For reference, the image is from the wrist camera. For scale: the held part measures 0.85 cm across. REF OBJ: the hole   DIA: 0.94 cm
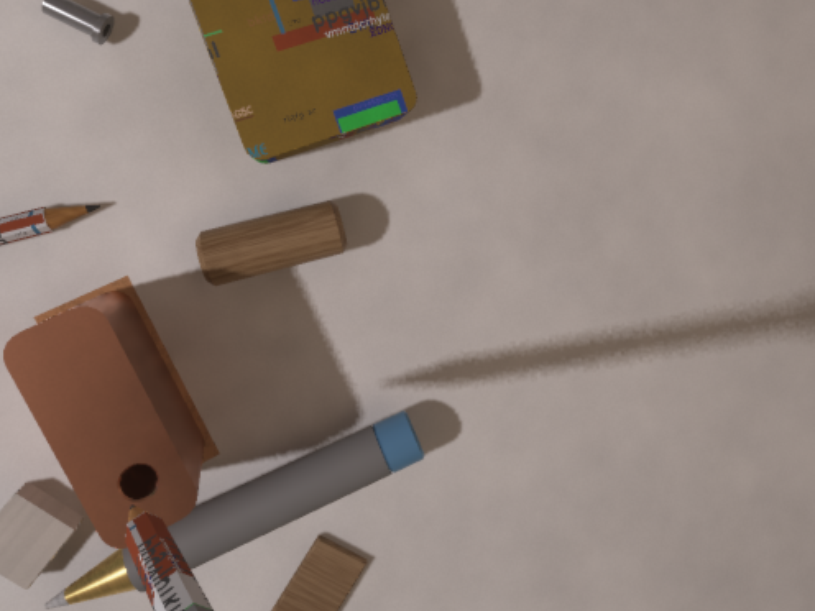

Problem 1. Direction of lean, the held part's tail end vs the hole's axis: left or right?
right
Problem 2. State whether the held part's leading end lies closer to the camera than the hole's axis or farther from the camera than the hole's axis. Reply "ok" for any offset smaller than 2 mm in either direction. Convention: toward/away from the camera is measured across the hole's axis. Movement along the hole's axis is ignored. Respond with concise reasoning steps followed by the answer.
Leading end at [132, 506], hole at [138, 482]
Gap along the axis ≈ 17.9 mm
Pushed straight in, it lands at [141, 481]
Its miss has a component of 1.8 px closer to the camera
Scale that way ≈ 3.85 px/mm
Offset = 1.8 / 3.85 = 0.5 mm
Answer: ok
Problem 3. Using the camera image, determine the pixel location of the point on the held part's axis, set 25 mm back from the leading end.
[151, 545]
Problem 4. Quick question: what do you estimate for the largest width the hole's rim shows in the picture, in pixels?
39
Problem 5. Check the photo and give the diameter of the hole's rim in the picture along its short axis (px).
33
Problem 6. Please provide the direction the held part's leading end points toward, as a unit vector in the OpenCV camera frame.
[-0.55, -0.01, 0.83]
